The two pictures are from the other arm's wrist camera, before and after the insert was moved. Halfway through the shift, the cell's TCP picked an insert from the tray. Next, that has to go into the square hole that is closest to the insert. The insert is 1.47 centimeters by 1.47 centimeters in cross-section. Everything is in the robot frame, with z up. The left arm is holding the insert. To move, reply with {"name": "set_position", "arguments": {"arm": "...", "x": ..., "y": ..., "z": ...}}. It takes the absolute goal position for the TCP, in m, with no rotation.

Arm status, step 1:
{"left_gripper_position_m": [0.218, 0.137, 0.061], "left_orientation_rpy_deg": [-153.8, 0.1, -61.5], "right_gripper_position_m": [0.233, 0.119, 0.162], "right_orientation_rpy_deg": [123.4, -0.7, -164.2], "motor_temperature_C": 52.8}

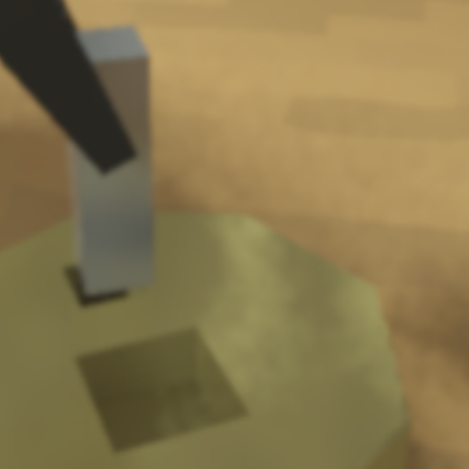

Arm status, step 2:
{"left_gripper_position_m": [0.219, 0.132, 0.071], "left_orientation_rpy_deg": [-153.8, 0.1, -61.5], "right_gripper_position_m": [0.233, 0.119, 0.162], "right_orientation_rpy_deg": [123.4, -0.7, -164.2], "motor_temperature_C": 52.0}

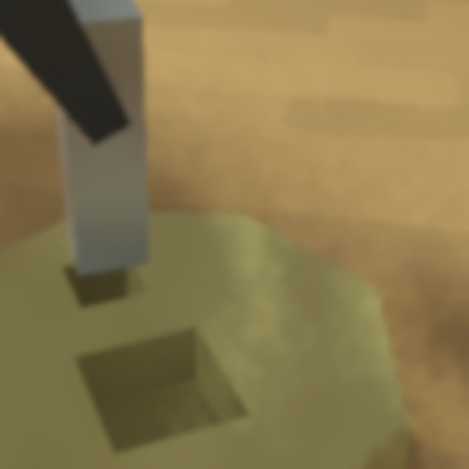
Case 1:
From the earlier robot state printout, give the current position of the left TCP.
[0.219, 0.132, 0.071]
